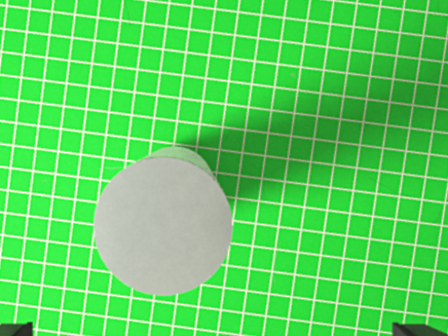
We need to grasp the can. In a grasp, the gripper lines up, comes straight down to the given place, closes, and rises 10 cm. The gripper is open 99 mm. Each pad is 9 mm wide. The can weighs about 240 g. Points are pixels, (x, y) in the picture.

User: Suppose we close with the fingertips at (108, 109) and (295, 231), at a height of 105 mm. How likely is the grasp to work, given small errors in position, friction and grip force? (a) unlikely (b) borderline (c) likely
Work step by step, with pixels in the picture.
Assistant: Way in: clear.
The fingers overlap it by 29 mm from their tips.
They meet a corner or a slope.
That's too steep for friction to hold.
Answer: a
